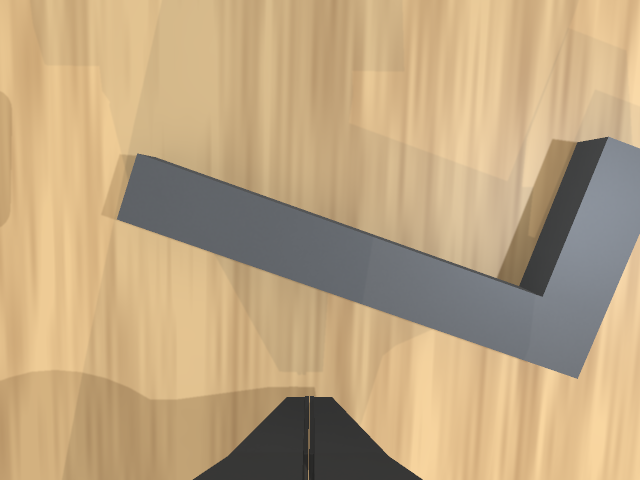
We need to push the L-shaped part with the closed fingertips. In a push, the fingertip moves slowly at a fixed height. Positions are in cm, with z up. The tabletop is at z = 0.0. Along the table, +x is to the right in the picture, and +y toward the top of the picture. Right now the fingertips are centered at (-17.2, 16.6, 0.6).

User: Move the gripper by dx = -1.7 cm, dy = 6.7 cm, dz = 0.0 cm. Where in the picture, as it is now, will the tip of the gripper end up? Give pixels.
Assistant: (247, 172)

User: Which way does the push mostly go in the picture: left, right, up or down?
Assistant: up

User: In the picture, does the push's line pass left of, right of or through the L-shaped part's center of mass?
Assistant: Left of it

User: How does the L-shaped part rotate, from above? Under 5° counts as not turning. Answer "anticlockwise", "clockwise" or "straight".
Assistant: clockwise

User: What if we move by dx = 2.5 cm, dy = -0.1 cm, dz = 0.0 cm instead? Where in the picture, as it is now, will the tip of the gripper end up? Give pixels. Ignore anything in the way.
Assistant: (393, 410)
